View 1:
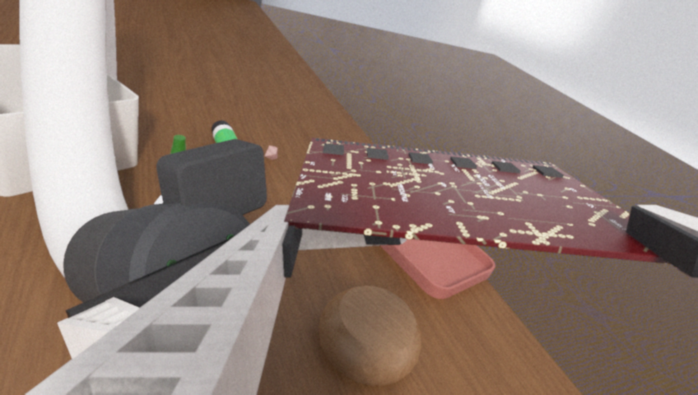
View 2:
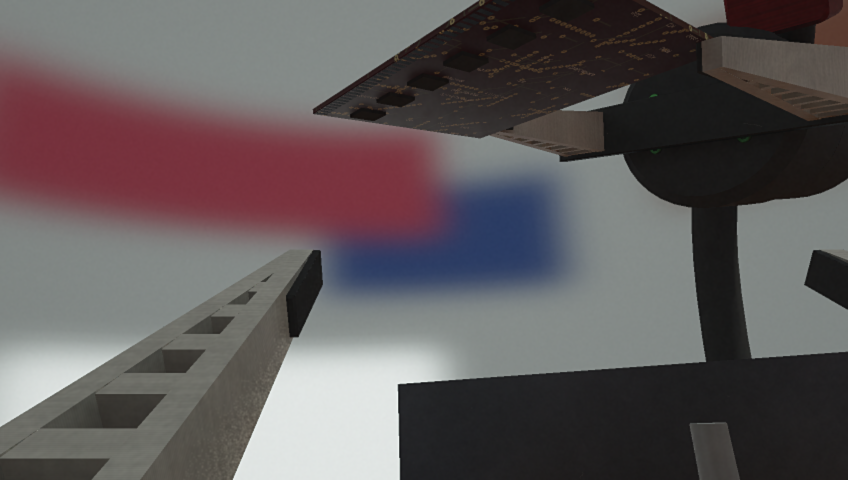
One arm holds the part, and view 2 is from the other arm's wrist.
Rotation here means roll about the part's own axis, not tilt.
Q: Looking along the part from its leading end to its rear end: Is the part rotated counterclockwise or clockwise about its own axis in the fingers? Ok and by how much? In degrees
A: 6 degrees counterclockwise

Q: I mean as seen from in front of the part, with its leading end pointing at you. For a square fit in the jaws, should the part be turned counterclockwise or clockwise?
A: Clockwise

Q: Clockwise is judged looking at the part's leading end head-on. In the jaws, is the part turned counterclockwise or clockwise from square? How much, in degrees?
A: 6 degrees counterclockwise

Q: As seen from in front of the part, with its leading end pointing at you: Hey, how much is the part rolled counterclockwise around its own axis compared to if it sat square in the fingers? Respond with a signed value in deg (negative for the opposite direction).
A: 6
